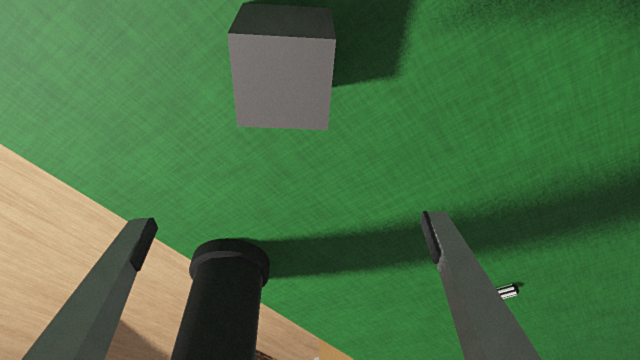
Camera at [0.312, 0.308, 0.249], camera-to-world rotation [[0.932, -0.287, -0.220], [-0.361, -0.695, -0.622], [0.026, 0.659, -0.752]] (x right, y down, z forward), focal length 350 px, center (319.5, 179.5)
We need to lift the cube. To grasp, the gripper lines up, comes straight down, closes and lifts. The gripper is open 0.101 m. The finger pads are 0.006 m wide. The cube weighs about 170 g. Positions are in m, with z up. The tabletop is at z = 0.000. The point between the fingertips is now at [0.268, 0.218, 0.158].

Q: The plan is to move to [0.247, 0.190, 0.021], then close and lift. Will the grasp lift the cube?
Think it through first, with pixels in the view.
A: Open fingertips: [218, 113] and [354, 111]
Their height above the table: 0.021 m
Way in: clear.
Between the pads: nothing. They close 0.005 m to the side of it.
Answer: No
